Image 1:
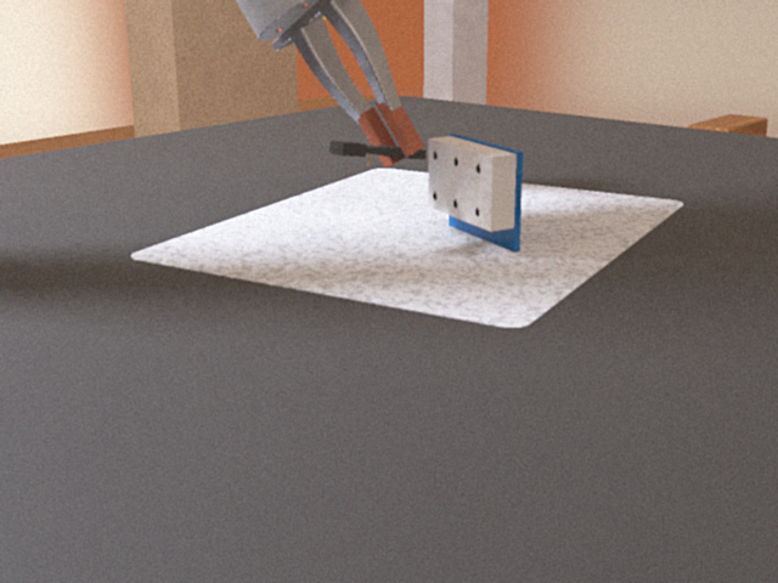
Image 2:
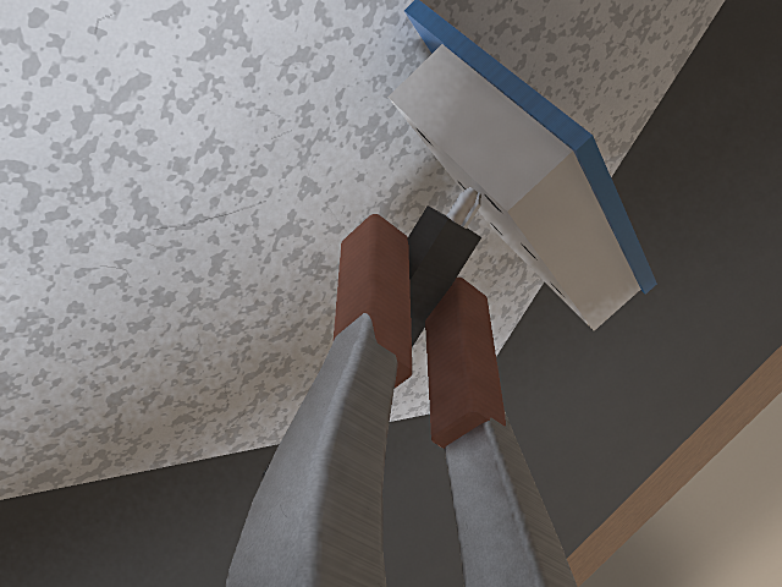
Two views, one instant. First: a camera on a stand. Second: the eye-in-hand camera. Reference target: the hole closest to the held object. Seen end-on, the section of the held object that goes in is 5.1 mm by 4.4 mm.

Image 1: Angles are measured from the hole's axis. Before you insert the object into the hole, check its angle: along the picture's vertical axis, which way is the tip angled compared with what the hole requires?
Down
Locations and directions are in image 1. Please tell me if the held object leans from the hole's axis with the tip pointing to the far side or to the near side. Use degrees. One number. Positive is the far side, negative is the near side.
+14
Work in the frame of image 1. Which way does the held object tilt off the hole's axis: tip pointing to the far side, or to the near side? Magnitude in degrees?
14° to the far side
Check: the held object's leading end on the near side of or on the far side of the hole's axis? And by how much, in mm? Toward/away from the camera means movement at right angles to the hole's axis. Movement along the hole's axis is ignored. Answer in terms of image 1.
7.3 mm to the far side
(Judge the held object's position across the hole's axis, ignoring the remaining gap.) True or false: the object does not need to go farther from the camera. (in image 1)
True
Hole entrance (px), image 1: (435, 155)
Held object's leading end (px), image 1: (427, 154)
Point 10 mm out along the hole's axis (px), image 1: (421, 157)
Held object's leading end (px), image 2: (474, 190)
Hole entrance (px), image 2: (492, 203)
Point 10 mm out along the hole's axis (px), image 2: (457, 235)
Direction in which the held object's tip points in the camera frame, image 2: [0.52, -0.84, -0.17]
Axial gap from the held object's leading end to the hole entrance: 1.3 mm
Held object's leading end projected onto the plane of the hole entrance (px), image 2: (479, 185)
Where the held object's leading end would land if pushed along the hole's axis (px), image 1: (429, 153)
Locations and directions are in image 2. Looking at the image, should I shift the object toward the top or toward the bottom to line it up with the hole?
Shift it toward the bottom of the image.
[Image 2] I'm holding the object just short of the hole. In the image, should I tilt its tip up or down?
Down
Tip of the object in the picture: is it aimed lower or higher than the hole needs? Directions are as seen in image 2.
higher
